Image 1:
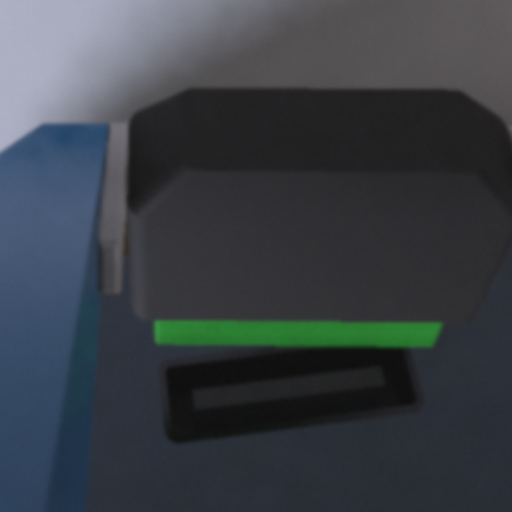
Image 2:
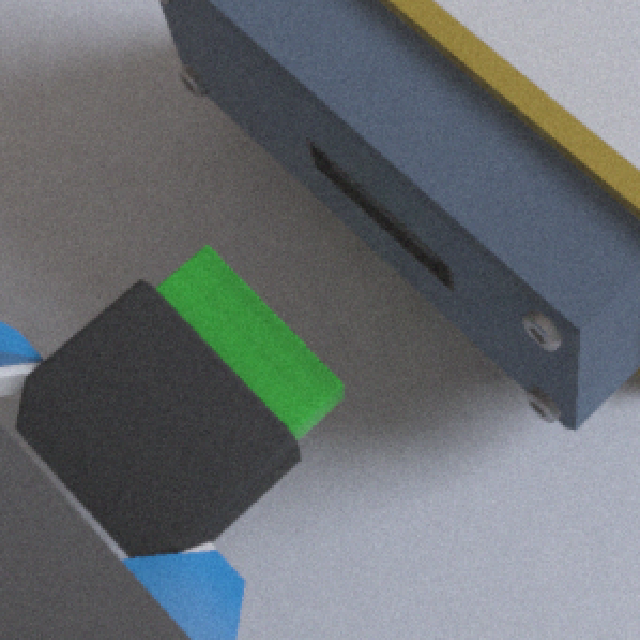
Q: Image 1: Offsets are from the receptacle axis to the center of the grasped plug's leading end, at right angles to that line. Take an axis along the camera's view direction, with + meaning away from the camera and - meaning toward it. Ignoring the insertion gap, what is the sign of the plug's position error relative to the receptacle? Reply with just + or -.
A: -
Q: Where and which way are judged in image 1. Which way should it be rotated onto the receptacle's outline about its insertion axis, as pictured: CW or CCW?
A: CCW
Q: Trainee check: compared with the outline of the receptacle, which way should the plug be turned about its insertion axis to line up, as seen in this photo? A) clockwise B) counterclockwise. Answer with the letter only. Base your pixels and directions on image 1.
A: B
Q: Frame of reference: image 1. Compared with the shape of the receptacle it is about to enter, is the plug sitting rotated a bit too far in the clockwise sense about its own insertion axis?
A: Yes
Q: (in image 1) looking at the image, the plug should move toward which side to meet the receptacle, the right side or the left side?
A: the right side
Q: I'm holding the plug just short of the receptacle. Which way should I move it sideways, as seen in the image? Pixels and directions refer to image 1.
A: Right.
